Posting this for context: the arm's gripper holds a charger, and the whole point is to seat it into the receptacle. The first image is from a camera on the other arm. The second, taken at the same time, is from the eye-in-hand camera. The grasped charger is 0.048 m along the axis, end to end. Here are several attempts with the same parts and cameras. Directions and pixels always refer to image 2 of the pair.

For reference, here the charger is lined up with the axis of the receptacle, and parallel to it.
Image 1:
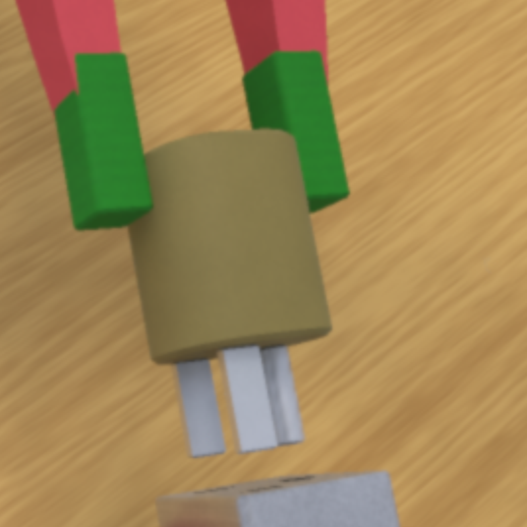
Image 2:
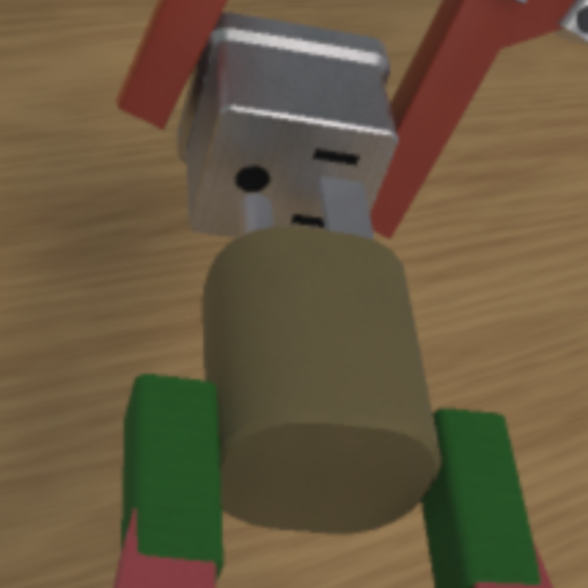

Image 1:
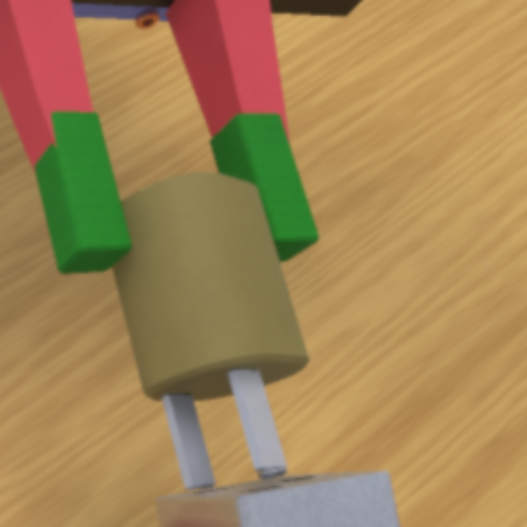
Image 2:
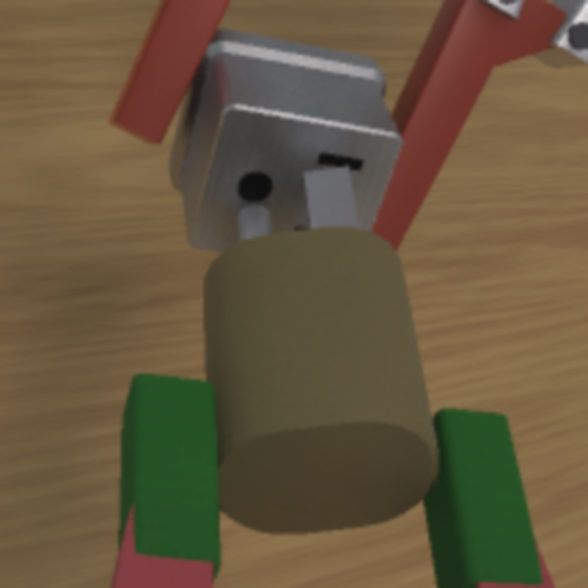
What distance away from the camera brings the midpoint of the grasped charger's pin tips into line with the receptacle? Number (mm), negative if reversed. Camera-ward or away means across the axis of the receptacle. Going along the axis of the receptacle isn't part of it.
-2.0
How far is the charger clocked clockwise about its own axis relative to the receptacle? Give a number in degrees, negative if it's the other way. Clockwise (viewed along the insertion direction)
-22
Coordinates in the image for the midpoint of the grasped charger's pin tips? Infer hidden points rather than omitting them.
(294,210)
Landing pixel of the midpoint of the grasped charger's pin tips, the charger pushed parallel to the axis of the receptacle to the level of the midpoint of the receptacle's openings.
(293,205)

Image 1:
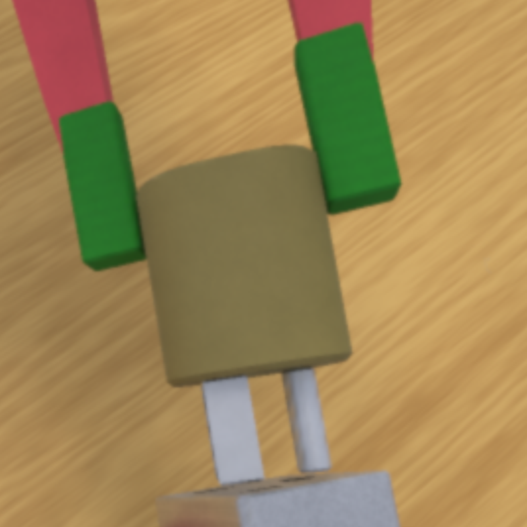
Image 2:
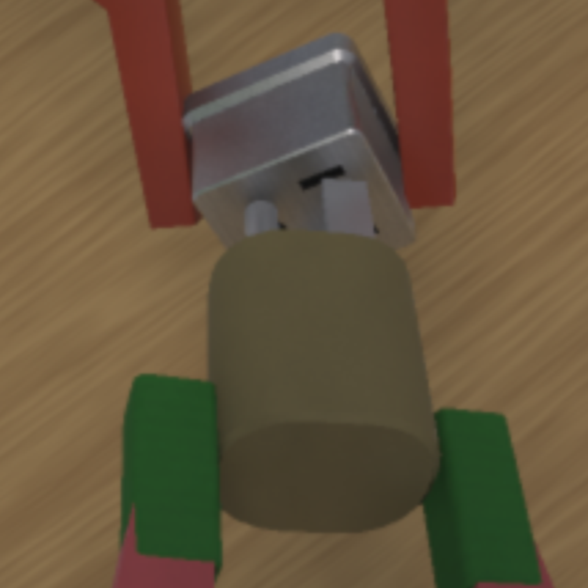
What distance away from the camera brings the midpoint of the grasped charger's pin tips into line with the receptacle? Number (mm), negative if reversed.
+2.4
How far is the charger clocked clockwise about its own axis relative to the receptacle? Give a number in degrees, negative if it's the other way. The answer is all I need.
+33
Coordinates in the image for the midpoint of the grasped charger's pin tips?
(301,214)
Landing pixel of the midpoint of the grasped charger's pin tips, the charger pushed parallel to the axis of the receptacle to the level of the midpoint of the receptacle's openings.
(300,208)
